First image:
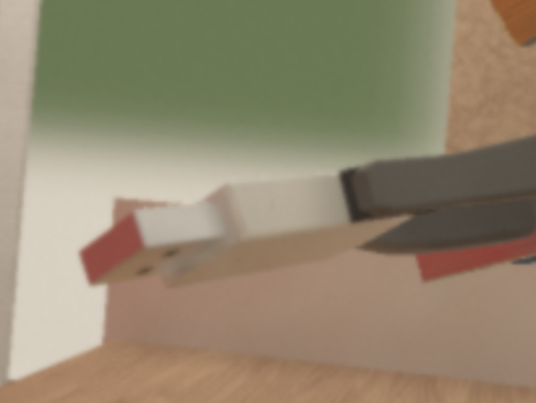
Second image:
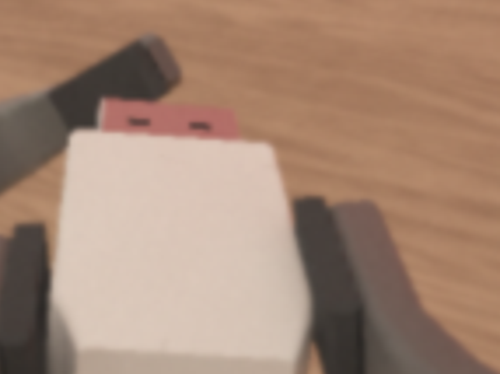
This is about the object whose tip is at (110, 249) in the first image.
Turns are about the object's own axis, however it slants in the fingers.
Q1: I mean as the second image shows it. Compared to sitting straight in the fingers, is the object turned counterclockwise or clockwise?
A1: clockwise
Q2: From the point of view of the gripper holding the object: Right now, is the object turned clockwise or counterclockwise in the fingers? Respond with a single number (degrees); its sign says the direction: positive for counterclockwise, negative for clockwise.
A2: -10
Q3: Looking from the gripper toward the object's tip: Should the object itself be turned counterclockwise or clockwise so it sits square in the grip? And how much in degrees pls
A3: counterclockwise, 10 deg
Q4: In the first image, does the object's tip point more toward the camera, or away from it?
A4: toward
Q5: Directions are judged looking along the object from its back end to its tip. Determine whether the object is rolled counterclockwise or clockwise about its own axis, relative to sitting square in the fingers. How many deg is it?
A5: clockwise, 10 deg
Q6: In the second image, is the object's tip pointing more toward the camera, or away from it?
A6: away
